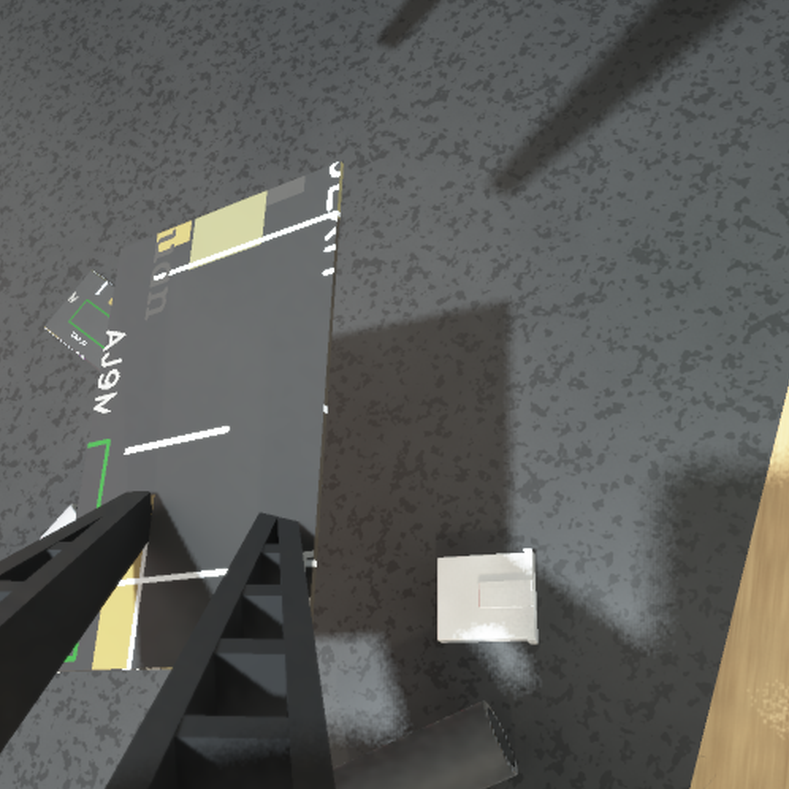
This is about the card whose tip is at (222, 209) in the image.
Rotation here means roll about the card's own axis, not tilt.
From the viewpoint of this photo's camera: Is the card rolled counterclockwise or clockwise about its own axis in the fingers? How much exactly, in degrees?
30° counterclockwise

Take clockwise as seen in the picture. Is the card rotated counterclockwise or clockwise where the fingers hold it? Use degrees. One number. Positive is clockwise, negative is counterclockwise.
-30

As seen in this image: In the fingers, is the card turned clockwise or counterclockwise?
counterclockwise
